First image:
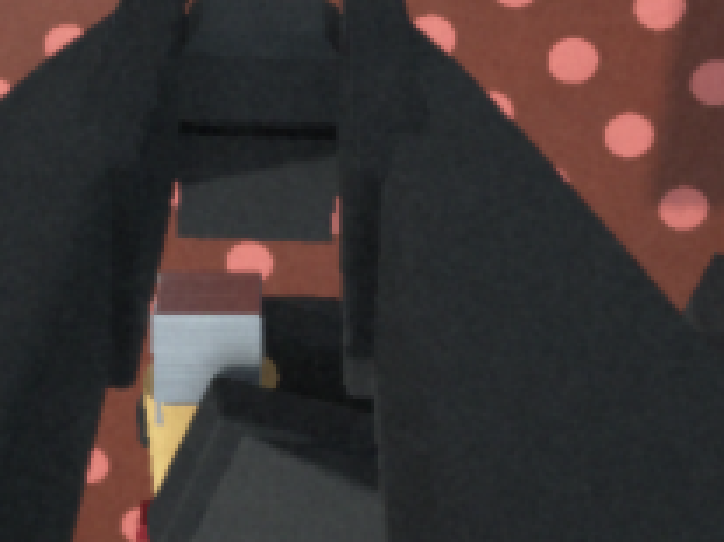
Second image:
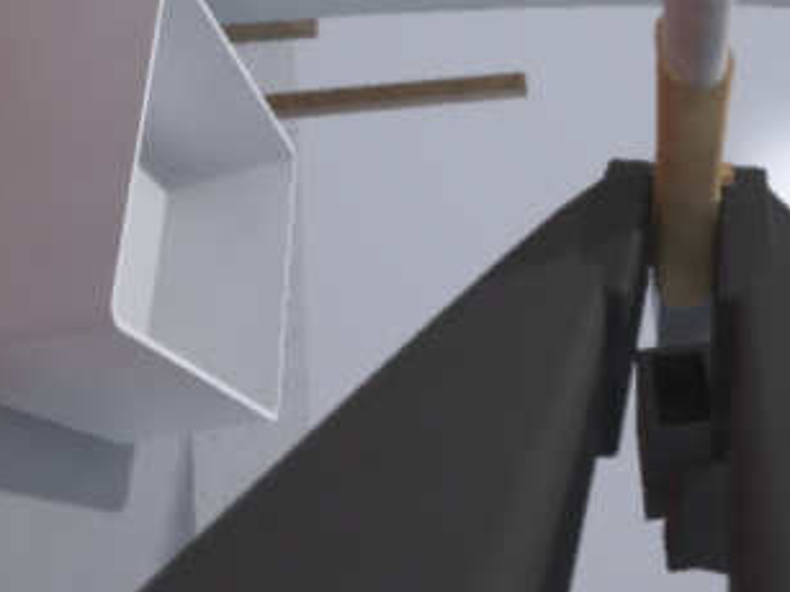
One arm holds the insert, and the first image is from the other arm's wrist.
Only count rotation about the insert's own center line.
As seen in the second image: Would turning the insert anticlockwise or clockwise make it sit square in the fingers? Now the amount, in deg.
11.3 degrees clockwise
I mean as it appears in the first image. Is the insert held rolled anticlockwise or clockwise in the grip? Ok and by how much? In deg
11.3 degrees clockwise
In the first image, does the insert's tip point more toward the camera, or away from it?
Toward
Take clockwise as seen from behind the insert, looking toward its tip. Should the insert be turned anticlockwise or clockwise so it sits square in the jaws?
Clockwise
